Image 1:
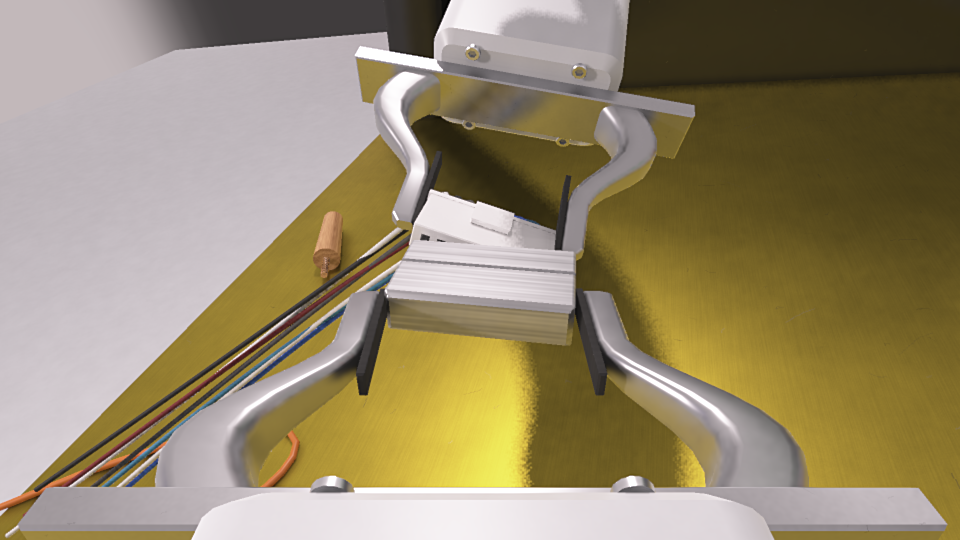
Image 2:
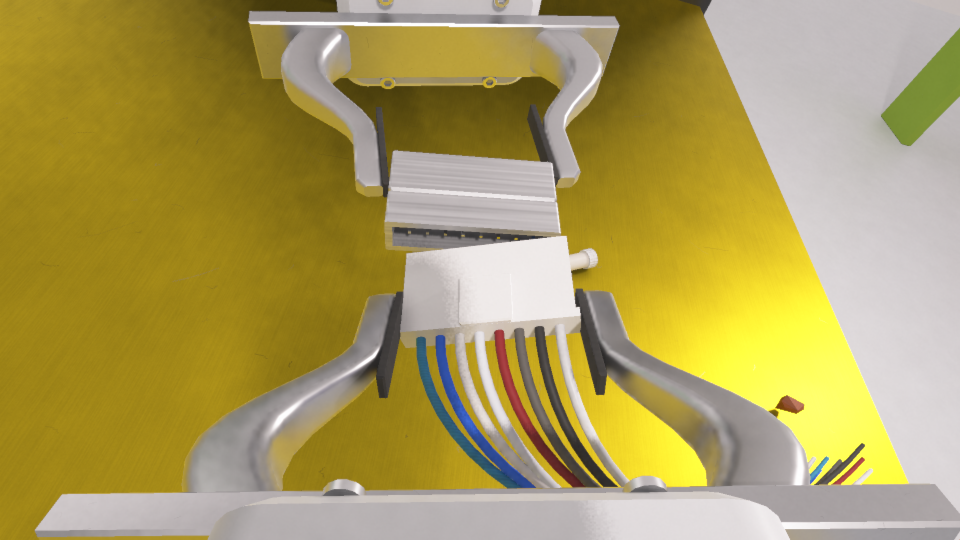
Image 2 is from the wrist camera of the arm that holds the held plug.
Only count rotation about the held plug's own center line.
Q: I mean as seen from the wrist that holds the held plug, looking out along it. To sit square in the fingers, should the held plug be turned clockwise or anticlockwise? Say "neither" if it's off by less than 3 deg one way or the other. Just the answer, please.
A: clockwise
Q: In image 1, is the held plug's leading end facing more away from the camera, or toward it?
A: toward
